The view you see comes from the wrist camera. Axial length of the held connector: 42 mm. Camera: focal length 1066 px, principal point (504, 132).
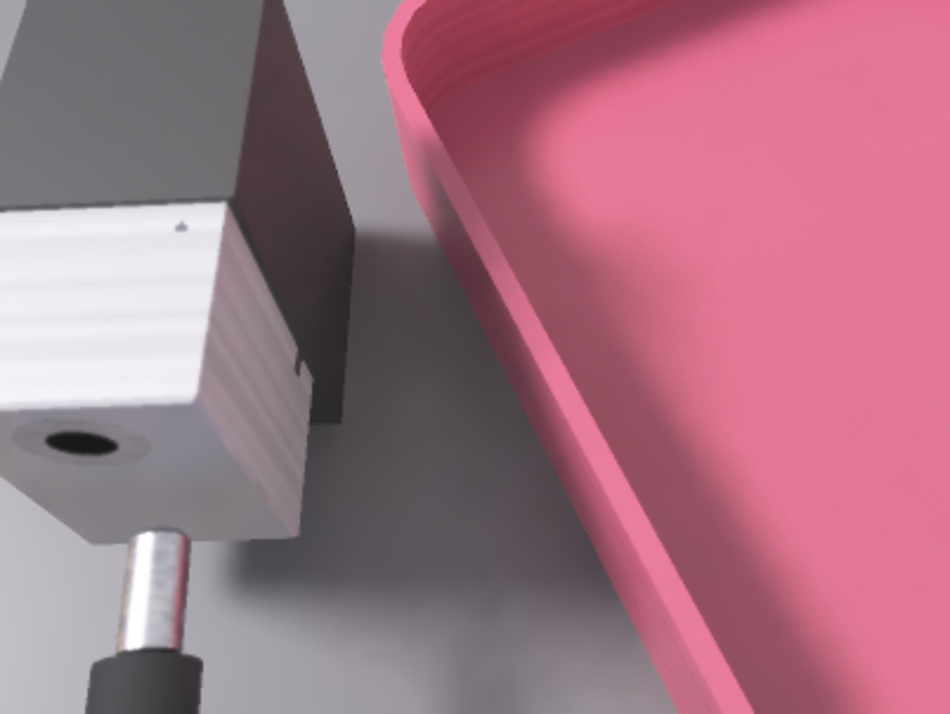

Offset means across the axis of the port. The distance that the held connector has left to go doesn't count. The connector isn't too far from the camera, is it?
Yes, it is.
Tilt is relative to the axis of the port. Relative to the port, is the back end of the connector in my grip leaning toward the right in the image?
Yes
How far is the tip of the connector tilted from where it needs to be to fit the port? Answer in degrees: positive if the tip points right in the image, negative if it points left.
-3°
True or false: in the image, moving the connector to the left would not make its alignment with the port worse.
True
